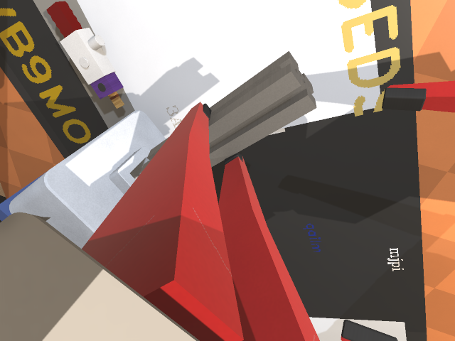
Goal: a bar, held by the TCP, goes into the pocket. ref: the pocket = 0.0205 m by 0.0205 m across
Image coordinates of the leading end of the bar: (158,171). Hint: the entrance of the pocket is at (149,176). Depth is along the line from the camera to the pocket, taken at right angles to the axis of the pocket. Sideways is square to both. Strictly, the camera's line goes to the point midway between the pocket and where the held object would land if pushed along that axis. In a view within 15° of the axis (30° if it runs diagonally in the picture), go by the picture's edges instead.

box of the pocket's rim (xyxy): [129, 156, 166, 198]
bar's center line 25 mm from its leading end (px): (186,153)
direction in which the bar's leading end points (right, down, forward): [-0.76, 0.40, 0.52]
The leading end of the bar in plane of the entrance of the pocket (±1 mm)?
no
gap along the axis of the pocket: 12.2 mm
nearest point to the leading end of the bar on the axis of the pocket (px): (161,169)
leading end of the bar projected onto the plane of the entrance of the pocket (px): (145,178)
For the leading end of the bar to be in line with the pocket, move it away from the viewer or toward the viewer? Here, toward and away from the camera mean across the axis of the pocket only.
away
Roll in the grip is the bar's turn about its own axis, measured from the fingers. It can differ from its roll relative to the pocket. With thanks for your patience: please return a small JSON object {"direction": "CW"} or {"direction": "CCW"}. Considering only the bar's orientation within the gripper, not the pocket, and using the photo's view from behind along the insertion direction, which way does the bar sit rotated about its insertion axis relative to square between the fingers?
{"direction": "CCW"}
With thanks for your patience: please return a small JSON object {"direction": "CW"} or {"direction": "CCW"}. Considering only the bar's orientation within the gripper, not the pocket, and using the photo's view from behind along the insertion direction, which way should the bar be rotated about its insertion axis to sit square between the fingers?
{"direction": "CW"}
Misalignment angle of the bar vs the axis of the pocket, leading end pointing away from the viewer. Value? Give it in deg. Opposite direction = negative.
1
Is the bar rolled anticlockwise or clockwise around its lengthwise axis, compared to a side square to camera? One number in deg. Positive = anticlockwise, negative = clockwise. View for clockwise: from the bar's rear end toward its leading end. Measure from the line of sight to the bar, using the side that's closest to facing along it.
25
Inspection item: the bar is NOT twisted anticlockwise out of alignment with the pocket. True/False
False
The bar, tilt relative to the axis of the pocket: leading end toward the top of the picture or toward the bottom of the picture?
down
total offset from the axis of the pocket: 3.3 mm
